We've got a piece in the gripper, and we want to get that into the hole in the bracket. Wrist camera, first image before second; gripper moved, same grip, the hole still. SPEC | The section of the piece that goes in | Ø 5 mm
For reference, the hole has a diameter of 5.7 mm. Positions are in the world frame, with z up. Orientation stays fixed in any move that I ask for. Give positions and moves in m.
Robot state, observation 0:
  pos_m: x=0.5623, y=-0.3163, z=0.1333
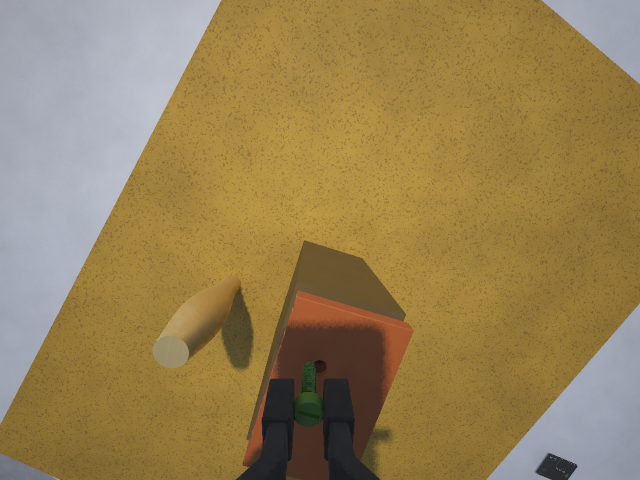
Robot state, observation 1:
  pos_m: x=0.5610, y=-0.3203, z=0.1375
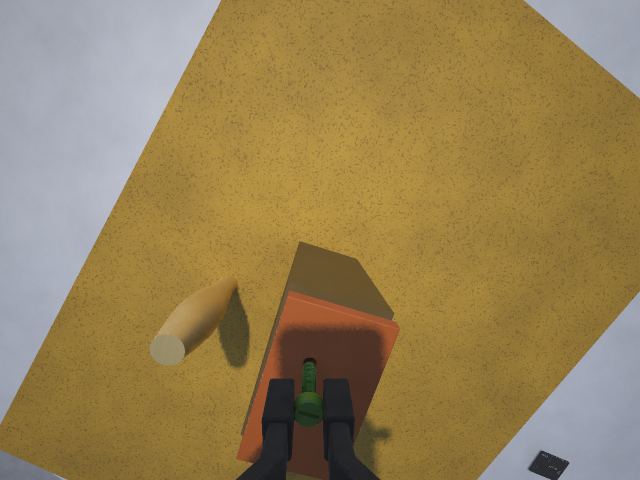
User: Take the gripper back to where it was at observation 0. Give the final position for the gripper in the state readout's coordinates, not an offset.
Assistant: x=0.5623, y=-0.3163, z=0.1333
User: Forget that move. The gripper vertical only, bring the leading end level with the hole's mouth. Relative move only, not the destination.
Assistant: x=0.0000, y=0.0000, z=-0.0070
